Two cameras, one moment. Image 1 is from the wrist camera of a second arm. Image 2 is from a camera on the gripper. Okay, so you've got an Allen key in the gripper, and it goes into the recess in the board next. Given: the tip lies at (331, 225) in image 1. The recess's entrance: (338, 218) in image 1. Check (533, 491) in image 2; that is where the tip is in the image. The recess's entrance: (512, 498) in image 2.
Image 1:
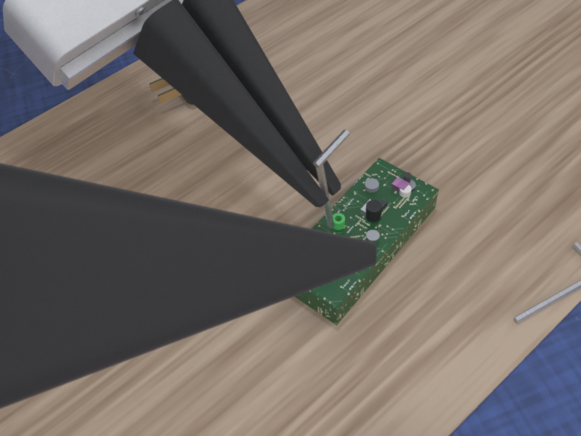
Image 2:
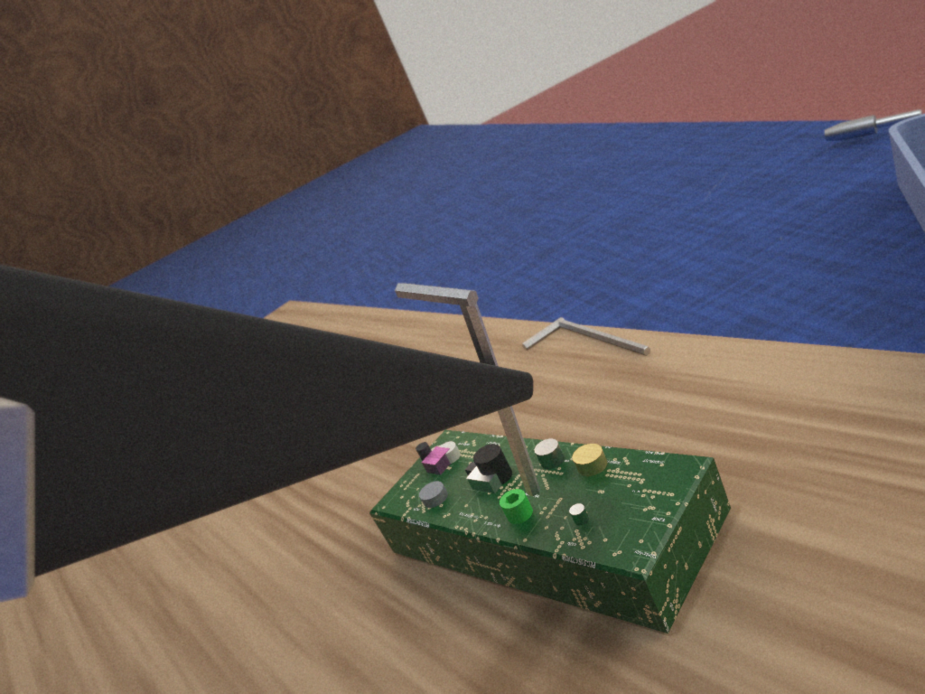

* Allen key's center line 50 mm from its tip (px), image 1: (319, 167)
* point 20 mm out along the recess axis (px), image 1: (338, 192)
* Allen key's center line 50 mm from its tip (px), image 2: (471, 312)
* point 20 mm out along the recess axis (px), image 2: (479, 434)
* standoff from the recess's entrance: 2.6 mm
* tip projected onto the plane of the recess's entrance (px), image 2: (537, 499)
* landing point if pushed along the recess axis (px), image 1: (331, 228)
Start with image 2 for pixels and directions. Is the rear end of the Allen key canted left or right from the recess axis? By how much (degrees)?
right, 5°
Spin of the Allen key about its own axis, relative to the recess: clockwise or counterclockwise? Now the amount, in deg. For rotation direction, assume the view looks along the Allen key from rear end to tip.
clockwise, 2°
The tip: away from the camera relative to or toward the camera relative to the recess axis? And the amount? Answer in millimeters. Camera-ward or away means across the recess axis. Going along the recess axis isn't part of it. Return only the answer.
toward, 4.9 mm
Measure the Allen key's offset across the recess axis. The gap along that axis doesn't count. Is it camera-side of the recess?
Yes.
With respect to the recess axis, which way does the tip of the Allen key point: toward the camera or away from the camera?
away
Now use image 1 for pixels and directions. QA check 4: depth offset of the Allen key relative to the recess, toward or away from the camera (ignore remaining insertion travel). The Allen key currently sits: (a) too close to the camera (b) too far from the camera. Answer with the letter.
a
